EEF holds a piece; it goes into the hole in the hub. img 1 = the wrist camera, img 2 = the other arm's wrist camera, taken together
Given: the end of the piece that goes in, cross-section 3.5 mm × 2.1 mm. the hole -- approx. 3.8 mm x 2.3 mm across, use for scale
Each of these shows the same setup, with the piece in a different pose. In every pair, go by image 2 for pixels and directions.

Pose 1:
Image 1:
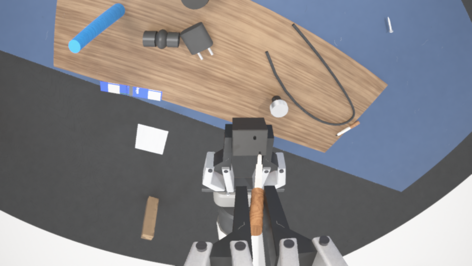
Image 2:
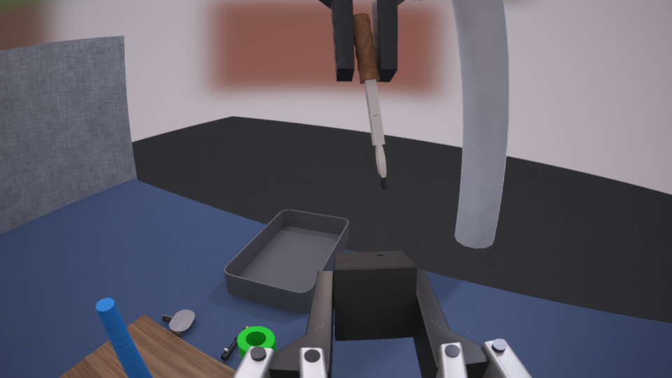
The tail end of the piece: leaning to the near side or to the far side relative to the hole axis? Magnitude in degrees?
Near side, 5°
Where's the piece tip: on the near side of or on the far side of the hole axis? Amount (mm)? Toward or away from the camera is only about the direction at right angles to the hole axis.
Far side, 1 mm
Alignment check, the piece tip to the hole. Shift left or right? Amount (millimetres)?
Left, 1 mm
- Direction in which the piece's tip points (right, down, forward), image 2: [0.14, 0.98, 0.12]

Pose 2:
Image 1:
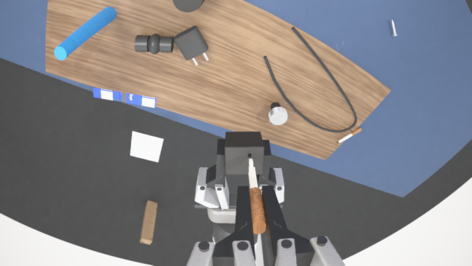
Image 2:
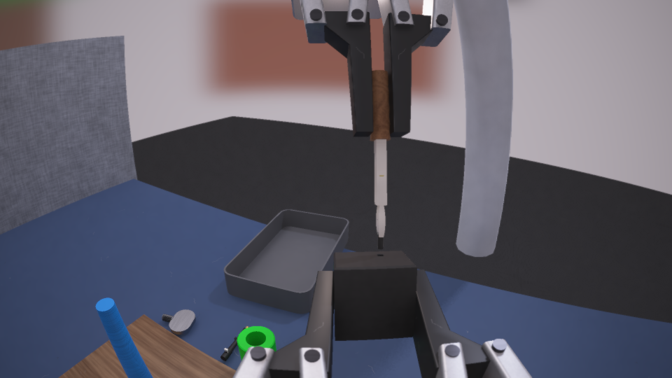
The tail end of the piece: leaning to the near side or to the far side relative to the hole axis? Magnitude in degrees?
0°
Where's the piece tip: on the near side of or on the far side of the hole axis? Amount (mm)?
0 mm
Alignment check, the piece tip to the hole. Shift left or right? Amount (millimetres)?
0 mm
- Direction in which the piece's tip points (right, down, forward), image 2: [0.01, 1.00, 0.04]

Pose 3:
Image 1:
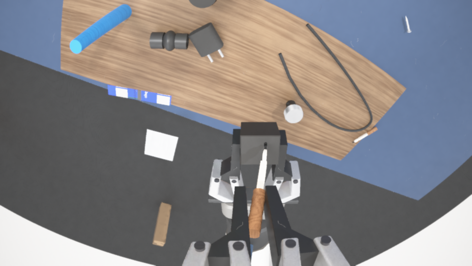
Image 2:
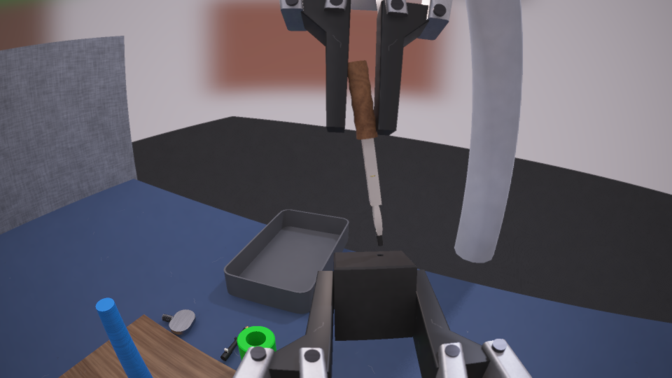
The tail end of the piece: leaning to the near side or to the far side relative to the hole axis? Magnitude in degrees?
Near side, 14°
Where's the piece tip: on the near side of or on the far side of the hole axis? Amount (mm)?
0 mm
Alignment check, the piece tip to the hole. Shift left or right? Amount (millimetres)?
0 mm
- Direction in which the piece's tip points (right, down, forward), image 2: [0.15, 0.95, 0.27]

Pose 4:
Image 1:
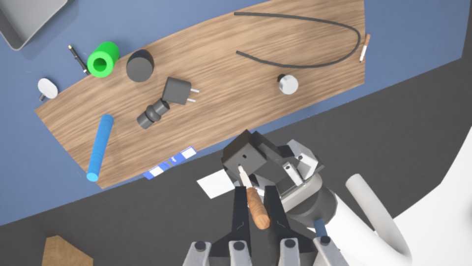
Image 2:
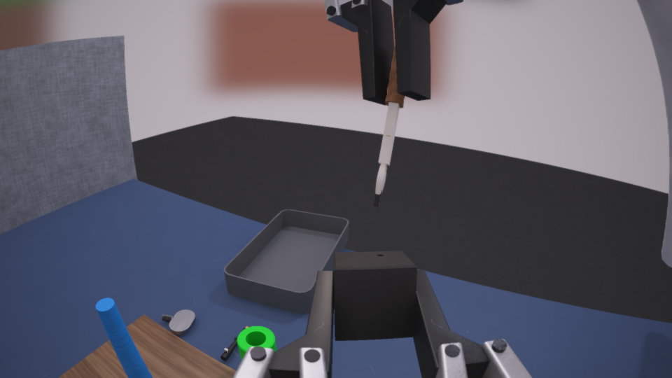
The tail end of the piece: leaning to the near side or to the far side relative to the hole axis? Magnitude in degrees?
Far side, 3°
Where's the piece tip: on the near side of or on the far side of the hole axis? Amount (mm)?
Far side, 5 mm
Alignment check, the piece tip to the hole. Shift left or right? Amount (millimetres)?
Right, 2 mm
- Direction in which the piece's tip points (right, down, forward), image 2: [-0.18, 0.98, 0.02]

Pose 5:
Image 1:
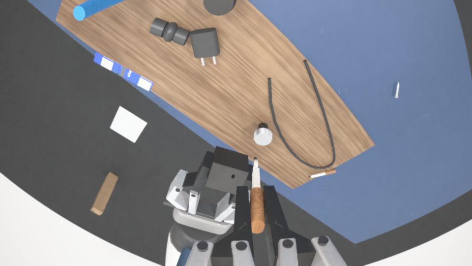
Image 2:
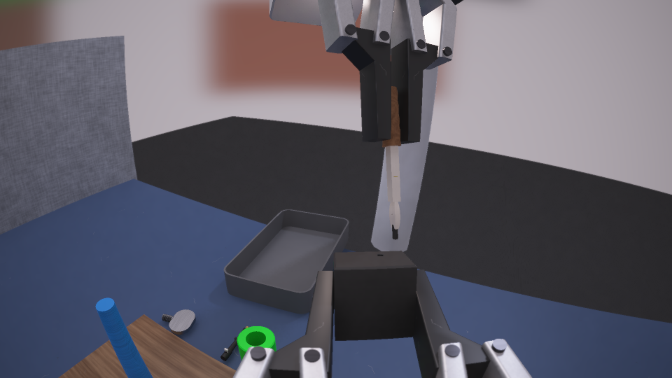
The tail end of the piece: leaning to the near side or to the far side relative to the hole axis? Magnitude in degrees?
0°
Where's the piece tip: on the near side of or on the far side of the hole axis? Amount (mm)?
Far side, 22 mm
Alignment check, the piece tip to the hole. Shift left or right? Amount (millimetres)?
Left, 6 mm
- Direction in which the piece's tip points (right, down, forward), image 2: [0.05, 1.00, 0.04]

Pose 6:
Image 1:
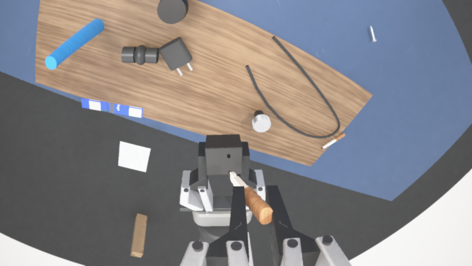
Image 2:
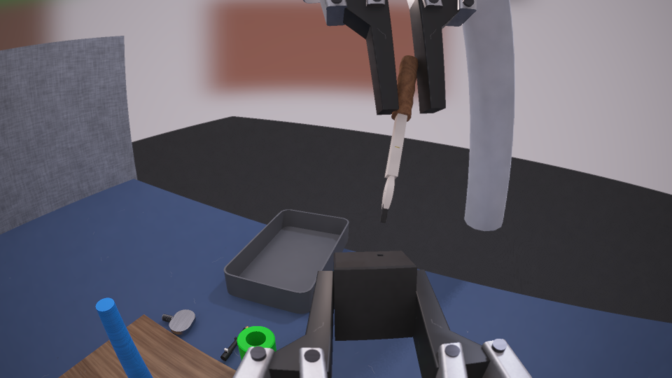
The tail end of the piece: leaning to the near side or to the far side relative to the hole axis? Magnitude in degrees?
Far side, 14°
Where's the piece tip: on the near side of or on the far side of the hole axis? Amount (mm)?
Near side, 7 mm
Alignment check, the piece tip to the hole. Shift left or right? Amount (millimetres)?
Left, 1 mm
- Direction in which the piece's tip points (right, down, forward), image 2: [-0.20, 0.96, -0.17]
